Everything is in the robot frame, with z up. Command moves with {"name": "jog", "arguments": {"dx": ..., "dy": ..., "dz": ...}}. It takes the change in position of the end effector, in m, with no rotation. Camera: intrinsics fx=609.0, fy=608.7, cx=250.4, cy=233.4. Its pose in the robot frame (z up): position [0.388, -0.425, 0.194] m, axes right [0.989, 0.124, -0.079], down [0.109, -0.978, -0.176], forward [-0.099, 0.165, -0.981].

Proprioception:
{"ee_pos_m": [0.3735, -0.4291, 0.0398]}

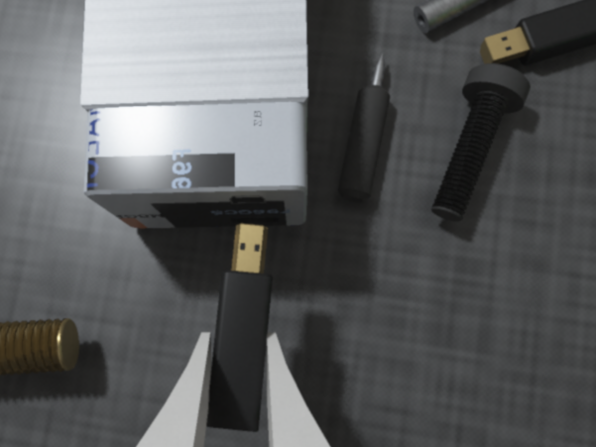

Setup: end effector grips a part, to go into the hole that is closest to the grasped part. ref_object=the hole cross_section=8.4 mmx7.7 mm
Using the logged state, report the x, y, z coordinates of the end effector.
[0.3735, -0.4291, 0.0398]
